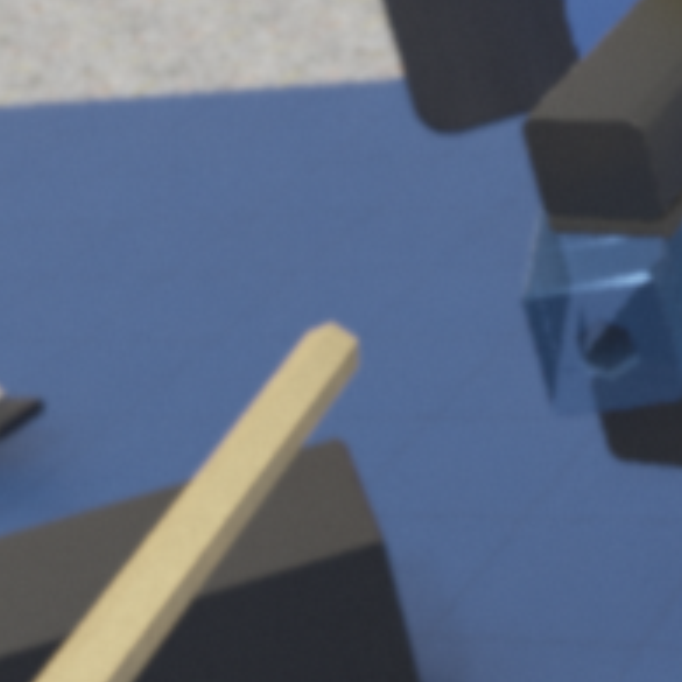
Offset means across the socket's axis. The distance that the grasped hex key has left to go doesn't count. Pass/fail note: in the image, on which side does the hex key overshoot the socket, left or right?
Left
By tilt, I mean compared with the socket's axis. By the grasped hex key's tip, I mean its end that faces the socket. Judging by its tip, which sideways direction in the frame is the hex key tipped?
Right
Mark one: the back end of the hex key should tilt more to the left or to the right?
right
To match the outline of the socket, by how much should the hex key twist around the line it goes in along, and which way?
Anticlockwise, 12°.
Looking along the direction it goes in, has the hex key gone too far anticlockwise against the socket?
No
